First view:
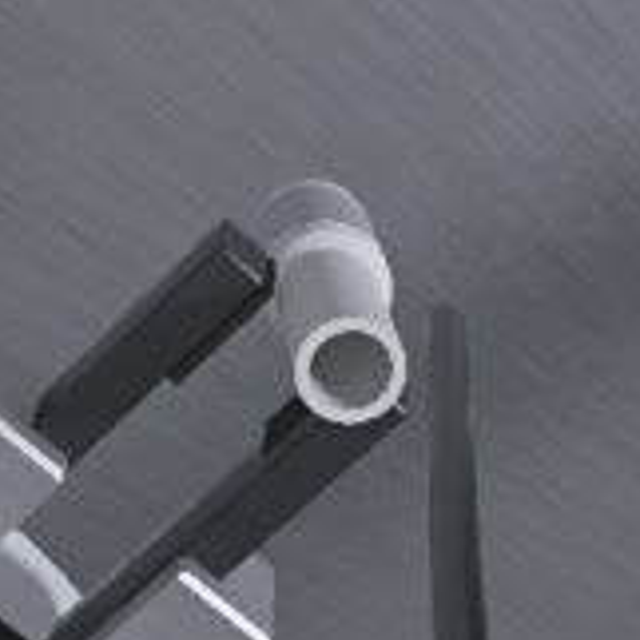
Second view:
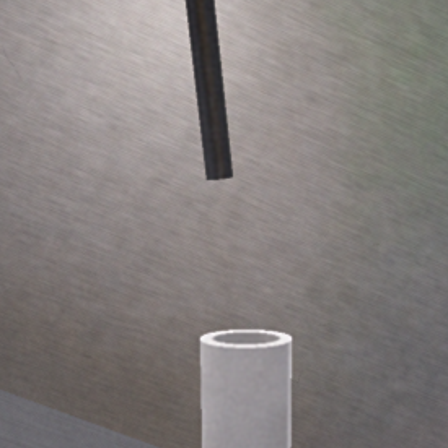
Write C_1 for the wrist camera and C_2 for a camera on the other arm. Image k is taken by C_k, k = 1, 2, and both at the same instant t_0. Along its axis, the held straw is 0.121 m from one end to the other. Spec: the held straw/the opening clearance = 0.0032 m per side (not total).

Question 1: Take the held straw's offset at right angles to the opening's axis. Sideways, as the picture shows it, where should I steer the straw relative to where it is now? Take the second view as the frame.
Further right

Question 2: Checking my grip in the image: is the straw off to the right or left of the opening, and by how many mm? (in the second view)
Left, 4 mm

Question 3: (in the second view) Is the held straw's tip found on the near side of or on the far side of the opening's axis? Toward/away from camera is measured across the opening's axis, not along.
Far side

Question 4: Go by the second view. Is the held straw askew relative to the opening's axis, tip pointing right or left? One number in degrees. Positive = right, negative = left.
+6

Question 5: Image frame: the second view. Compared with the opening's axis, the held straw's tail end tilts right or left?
Left

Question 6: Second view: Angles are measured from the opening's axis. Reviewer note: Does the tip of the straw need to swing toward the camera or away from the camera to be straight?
The tip needs to swing 5° toward the camera.

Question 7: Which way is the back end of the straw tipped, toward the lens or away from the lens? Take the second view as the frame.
Toward the lens
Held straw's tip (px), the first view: [445, 323]
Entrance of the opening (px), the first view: [350, 370]
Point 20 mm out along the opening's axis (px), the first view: [368, 427]
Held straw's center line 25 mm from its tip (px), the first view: [449, 397]
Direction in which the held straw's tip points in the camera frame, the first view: [-0.01, -0.36, 0.93]
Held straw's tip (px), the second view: [219, 178]
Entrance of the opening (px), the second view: [246, 338]
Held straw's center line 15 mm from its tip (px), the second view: [209, 82]
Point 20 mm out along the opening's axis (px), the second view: [245, 206]
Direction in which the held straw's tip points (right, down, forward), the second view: [0.10, 0.93, 0.35]
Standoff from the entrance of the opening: 24 mm
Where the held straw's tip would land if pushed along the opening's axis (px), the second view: [221, 321]
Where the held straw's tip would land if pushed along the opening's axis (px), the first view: [416, 263]

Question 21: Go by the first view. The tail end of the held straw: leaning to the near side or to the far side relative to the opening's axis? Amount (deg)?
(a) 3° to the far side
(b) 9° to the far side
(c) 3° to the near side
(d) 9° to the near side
c
